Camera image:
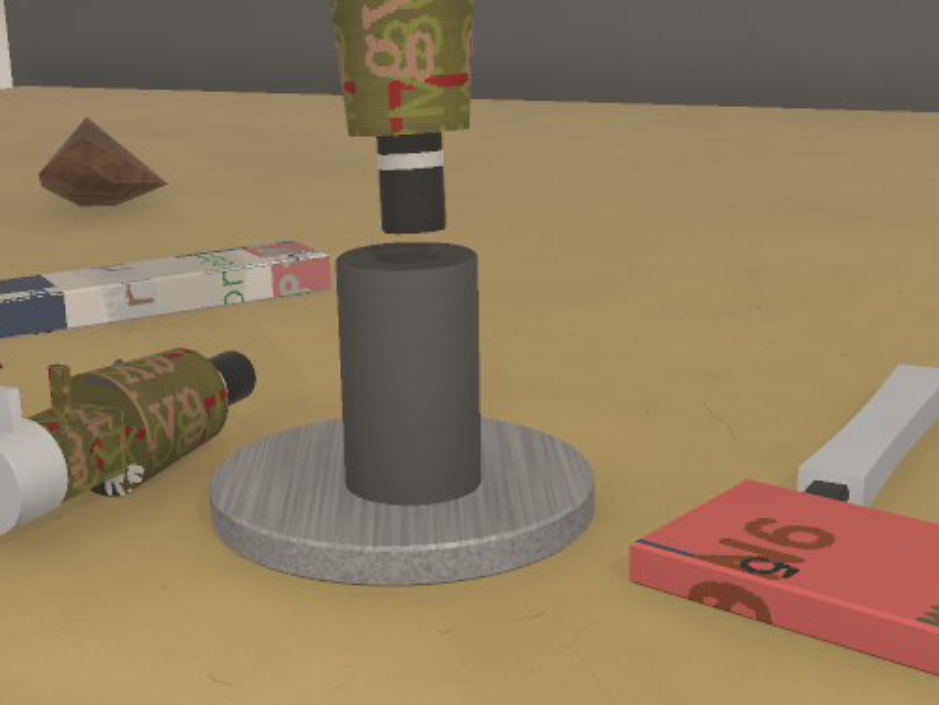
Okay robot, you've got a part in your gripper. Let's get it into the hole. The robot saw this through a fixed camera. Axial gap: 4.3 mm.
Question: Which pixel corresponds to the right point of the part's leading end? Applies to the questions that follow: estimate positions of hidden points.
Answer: [444, 228]
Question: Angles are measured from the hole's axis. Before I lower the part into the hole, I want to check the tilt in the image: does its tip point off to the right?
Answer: Yes
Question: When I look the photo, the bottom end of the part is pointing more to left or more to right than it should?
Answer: right
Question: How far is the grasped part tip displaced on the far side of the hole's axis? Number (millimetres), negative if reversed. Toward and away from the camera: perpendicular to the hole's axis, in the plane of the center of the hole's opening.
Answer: -0.5
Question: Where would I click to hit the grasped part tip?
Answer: [414, 230]
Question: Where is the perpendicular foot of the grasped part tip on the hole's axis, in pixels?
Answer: [405, 230]
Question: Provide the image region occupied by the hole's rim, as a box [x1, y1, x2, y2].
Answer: [373, 248, 439, 262]
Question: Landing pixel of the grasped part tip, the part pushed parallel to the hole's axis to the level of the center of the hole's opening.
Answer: [414, 256]
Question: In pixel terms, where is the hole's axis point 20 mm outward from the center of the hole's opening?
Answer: [402, 135]
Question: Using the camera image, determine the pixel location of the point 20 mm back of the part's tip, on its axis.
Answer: [407, 108]
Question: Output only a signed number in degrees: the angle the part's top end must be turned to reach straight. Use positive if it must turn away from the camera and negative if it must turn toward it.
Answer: -5
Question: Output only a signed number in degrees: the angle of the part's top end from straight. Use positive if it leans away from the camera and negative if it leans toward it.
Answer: 5
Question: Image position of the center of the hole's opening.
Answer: [406, 255]
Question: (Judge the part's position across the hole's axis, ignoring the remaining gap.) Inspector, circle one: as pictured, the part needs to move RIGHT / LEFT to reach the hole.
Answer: Left
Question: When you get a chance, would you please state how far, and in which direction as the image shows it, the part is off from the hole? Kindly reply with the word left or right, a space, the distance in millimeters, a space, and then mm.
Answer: right 1.4 mm
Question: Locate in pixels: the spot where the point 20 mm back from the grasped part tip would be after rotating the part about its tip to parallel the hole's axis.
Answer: [410, 109]
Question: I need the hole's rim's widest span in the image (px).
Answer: 65
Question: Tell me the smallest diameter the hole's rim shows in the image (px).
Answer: 14
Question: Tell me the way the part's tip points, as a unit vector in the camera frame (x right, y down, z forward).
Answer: [0.07, 0.98, 0.20]
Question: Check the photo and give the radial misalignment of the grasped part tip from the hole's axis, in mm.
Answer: 1.5
